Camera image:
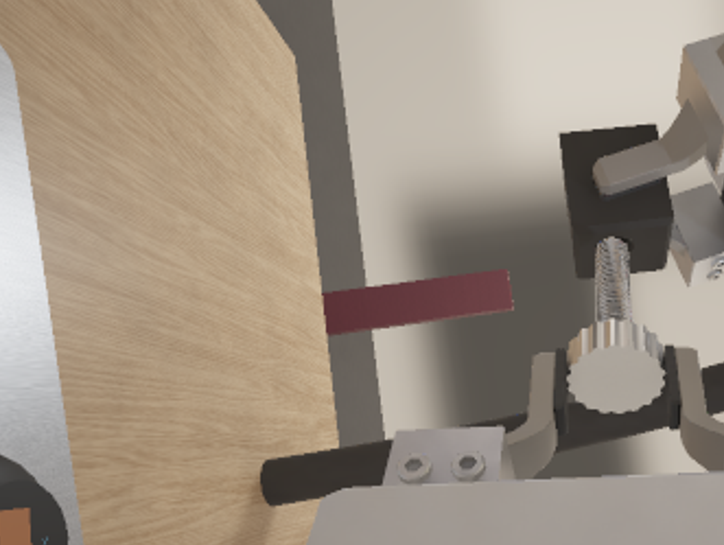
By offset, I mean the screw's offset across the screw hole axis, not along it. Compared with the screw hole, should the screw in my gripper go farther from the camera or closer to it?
It should go farther from the camera.
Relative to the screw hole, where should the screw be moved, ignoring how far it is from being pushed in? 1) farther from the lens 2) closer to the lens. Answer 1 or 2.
1
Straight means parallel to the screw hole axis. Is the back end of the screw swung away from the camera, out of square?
No
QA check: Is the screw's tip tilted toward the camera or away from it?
The tip is tilted 26° away from the camera.
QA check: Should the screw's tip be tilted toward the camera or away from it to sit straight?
The tip should be tilted 26° toward the camera.
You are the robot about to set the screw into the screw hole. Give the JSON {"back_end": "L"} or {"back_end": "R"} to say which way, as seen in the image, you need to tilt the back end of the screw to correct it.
{"back_end": "R"}
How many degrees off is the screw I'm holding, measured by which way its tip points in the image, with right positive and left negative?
4°
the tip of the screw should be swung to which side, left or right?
left
